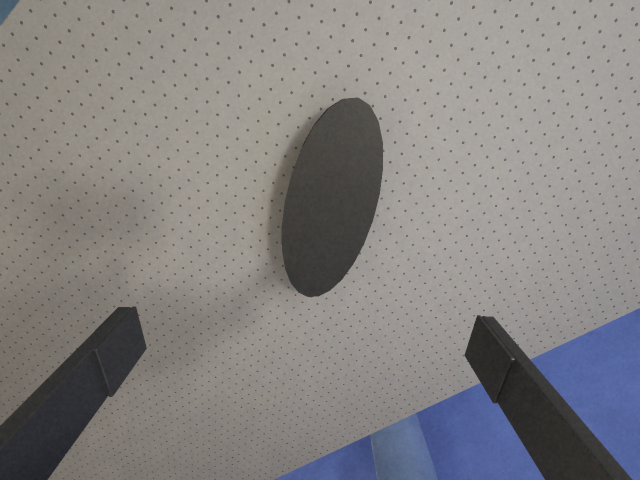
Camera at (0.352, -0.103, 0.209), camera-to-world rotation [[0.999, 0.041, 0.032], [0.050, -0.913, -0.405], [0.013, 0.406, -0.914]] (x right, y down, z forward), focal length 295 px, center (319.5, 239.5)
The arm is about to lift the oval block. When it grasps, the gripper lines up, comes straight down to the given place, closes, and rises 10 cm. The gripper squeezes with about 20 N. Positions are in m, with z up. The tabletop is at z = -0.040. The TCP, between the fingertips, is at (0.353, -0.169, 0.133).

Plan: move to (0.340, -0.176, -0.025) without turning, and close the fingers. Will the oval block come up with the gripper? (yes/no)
no

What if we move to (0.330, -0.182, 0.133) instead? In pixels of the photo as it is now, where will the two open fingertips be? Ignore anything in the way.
(79, 355) and (395, 361)

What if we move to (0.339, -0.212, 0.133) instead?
(127, 415) and (408, 419)

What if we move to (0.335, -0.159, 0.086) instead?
(152, 239) and (388, 246)

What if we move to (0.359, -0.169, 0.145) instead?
(142, 357) and (511, 365)

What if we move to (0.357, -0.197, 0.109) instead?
(195, 340) and (438, 346)

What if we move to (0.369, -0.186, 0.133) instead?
(198, 367) and (502, 373)

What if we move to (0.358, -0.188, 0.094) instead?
(205, 303) and (431, 309)

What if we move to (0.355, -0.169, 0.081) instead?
(204, 255) and (424, 261)
